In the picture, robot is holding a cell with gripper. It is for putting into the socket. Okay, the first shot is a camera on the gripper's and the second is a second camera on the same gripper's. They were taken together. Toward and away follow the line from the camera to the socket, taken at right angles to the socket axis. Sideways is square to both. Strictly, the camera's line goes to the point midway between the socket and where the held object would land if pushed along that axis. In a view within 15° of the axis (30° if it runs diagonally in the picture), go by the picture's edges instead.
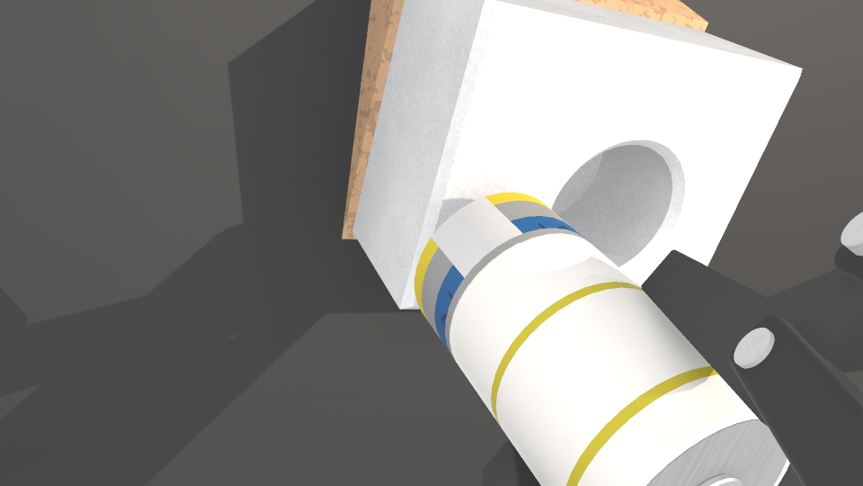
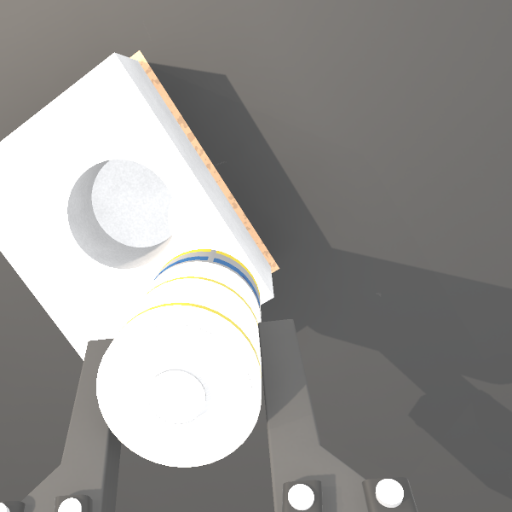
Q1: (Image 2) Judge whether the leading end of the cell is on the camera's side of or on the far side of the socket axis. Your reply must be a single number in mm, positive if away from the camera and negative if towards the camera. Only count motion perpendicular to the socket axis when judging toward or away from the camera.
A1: 7.6
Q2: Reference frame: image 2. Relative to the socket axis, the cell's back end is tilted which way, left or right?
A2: Left
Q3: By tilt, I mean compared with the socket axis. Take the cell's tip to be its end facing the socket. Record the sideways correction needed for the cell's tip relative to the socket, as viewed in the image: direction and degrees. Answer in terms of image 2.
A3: Left, 1.5°
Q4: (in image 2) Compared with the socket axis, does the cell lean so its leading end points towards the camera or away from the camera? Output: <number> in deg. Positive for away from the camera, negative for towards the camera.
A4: 1.3
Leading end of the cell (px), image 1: x=488, y=264
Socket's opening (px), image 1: x=616, y=217
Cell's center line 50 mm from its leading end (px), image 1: x=649, y=444
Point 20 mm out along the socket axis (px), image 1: x=673, y=263
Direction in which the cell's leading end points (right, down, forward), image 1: [-0.41, -0.50, 0.76]
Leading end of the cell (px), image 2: x=205, y=302
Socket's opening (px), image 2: x=119, y=217
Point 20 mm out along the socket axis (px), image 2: x=103, y=231
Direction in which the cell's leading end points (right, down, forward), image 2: [0.13, -0.29, 0.95]
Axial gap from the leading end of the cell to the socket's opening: 7.2 mm
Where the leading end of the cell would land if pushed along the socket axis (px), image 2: x=206, y=295
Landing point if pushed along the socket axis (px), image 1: x=473, y=247
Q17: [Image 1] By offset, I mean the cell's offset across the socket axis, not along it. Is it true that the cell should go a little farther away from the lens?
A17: Yes
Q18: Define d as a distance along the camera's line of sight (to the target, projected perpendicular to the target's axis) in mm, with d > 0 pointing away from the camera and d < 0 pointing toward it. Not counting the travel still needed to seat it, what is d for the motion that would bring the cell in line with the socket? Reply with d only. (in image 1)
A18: 24.9
